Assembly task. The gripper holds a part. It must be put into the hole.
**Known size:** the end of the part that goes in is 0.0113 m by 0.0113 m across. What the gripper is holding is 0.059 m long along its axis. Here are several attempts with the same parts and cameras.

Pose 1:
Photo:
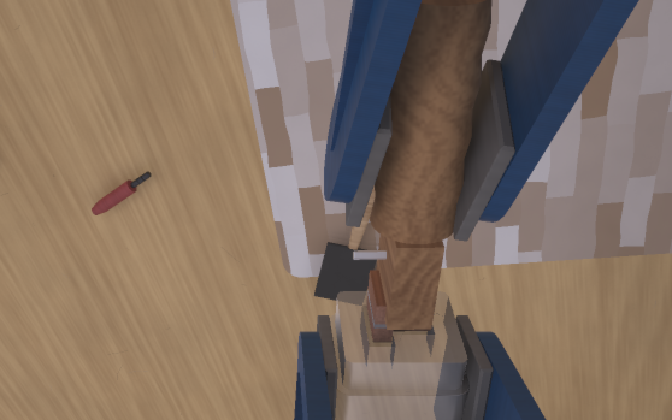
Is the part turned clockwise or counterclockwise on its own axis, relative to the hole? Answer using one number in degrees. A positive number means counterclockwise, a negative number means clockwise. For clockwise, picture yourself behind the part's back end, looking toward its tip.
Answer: 0.0
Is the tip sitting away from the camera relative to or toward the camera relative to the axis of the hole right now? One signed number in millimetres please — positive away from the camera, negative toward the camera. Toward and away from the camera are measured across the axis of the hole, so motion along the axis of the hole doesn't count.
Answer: -0.1
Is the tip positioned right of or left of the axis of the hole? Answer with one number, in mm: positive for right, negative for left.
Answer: 0.0
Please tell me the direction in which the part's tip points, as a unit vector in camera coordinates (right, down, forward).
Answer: [0.01, 0.76, 0.65]

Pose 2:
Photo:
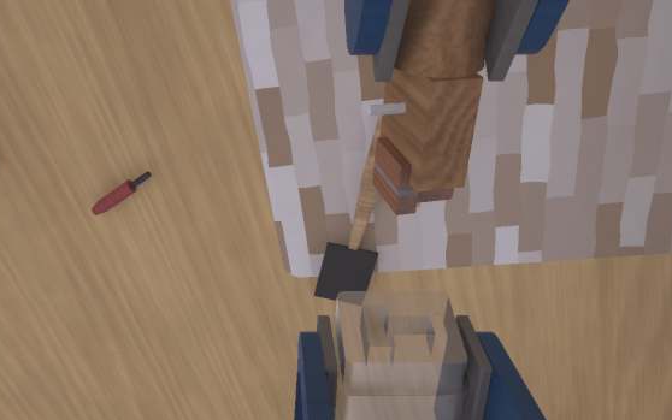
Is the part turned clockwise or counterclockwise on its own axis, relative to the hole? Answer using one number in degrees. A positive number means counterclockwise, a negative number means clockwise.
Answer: 12.8
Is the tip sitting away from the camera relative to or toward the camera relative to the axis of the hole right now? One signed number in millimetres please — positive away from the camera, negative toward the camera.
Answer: -0.2
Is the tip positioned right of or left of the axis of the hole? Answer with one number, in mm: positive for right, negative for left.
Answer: -0.4
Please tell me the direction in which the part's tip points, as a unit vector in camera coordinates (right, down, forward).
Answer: [0.00, 0.78, 0.63]
